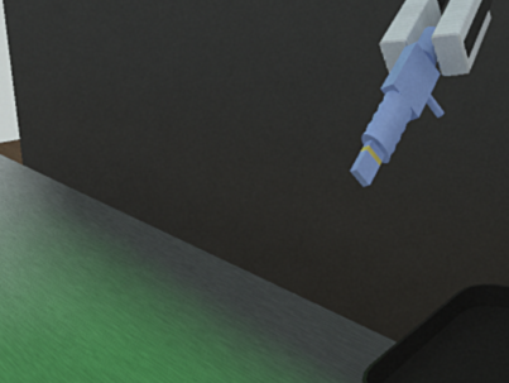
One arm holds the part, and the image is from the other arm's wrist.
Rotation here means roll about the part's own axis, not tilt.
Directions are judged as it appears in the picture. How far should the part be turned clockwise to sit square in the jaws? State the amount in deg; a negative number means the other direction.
18.7
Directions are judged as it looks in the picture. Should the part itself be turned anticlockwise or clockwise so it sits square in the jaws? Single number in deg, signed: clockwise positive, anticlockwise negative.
18.7
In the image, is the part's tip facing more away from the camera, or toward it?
Toward
